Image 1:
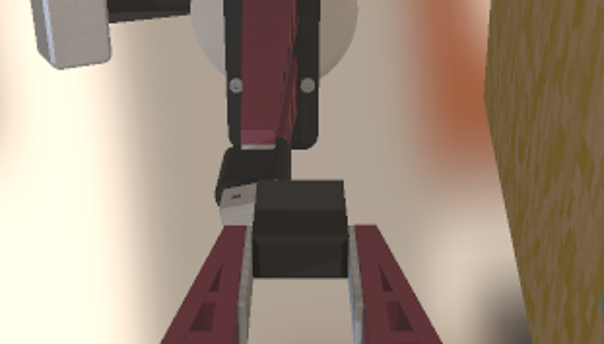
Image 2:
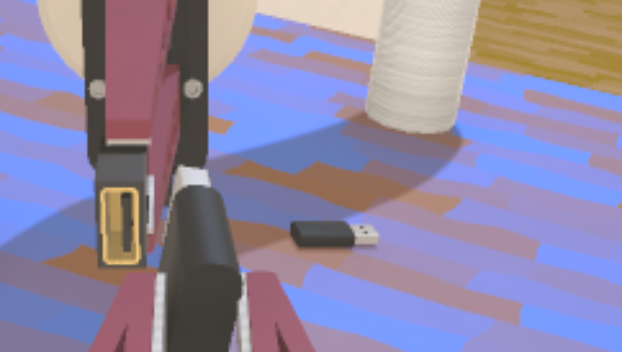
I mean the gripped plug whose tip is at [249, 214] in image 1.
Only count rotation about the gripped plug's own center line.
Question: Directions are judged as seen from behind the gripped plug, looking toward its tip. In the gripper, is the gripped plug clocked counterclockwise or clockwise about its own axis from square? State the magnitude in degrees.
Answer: 11.9° clockwise
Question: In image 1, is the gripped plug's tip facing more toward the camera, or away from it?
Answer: toward
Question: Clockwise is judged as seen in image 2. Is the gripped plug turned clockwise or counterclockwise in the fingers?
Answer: clockwise
